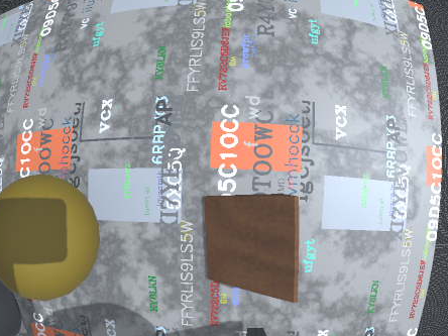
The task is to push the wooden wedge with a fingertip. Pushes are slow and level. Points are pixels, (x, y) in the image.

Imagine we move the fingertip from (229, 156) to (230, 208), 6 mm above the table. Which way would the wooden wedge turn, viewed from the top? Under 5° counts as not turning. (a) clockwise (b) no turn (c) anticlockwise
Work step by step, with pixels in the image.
In the image, it goes mostly down.
The center of mass is at (258, 241).
The push's line passes left of the center of mass.
Pushing down, left of the center of mass, turns it counterclockwise.
Answer: c
